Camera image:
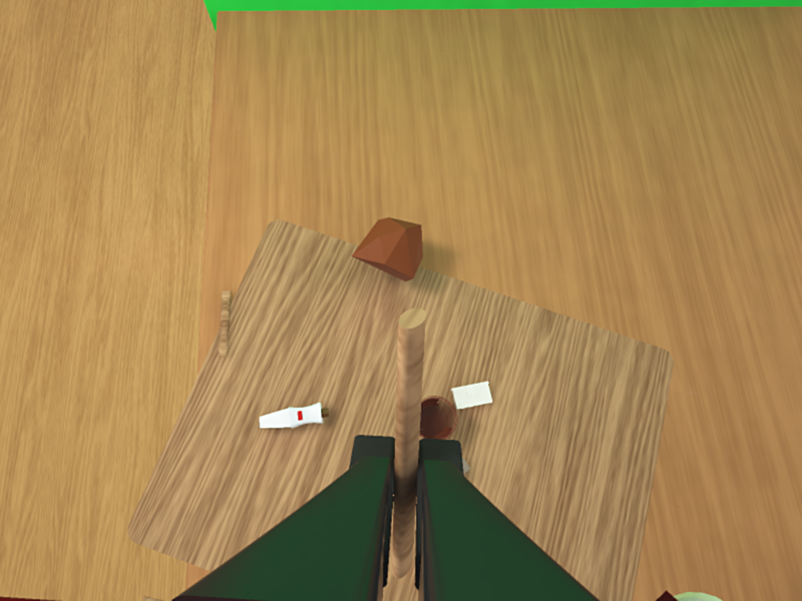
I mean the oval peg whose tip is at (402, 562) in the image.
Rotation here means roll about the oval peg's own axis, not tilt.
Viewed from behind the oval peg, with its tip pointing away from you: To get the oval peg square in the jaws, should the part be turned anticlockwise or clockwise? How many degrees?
16 degrees anticlockwise
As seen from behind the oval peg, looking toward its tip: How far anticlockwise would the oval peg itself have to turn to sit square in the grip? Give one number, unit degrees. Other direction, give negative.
16
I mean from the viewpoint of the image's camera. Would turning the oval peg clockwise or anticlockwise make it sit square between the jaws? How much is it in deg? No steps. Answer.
16 degrees anticlockwise
